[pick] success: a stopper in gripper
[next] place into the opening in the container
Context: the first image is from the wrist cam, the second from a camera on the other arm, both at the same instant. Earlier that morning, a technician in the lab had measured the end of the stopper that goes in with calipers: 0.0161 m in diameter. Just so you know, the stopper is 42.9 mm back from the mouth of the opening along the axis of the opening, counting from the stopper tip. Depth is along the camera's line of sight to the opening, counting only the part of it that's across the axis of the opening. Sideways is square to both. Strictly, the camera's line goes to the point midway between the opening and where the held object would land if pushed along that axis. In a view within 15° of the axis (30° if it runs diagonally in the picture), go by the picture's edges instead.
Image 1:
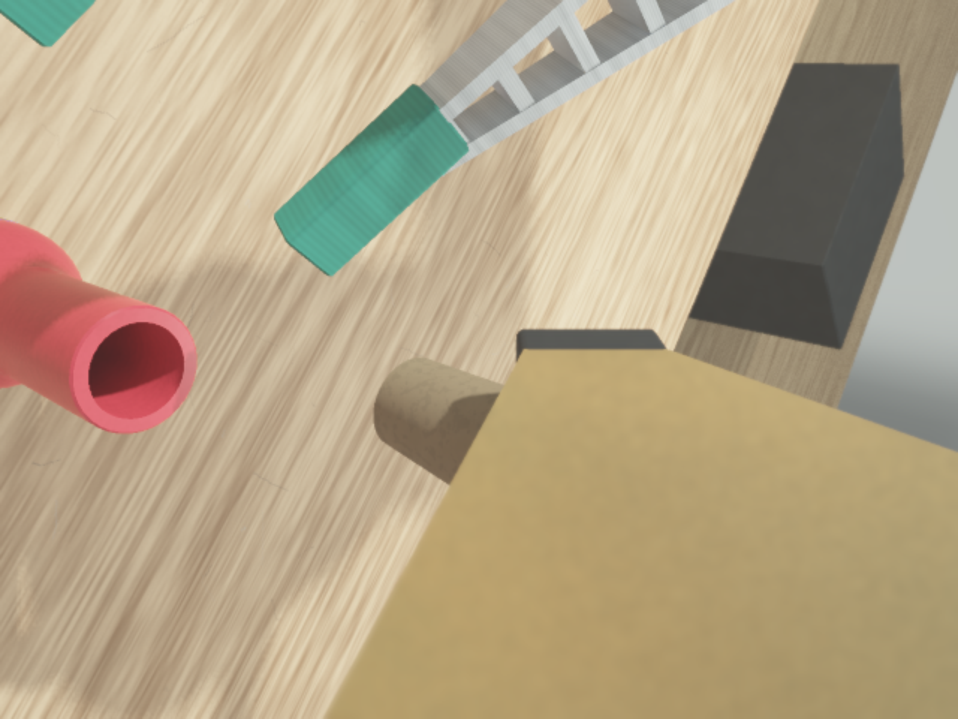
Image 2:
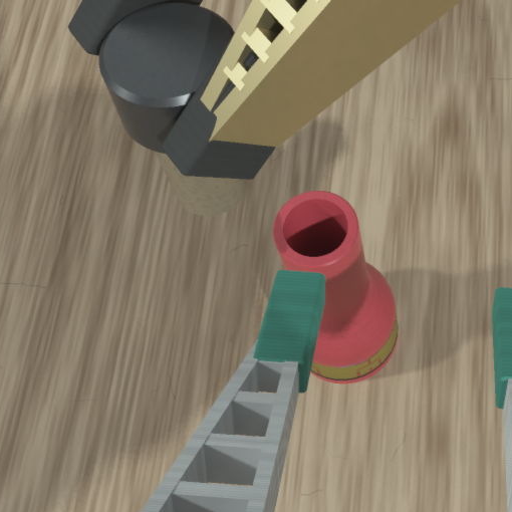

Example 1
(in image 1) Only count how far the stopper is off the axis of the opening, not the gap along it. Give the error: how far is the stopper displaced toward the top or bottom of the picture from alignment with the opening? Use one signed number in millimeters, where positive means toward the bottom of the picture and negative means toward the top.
-11.2 mm
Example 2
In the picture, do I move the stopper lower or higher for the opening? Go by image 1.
Move it lower in the picture.
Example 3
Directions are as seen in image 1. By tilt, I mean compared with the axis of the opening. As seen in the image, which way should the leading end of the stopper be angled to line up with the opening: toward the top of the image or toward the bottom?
bottom
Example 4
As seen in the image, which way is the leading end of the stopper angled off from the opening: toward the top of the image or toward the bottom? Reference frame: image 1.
top
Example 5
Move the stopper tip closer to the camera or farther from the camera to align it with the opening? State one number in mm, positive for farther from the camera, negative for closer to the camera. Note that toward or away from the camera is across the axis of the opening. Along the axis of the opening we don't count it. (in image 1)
-15.7
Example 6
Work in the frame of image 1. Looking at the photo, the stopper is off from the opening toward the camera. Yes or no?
No
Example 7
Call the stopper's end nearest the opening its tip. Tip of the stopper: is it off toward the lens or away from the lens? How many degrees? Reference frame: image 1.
Away from the lens, 3°
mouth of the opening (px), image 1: (138, 370)
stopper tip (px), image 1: (410, 402)
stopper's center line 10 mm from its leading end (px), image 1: (457, 425)
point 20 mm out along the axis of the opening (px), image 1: (208, 403)
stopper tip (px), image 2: (211, 186)
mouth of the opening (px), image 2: (315, 227)
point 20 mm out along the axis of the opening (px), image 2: (304, 188)
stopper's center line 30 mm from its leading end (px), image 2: (180, 87)
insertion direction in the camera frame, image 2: [0.02, 0.40, 0.92]
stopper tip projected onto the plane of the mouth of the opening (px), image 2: (252, 271)
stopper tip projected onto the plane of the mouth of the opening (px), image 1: (239, 340)
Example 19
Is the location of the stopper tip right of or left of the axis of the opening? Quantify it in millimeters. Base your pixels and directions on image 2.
left, 18.5 mm
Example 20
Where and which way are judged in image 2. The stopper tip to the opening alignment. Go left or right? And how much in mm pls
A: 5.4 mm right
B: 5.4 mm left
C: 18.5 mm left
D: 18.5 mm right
D
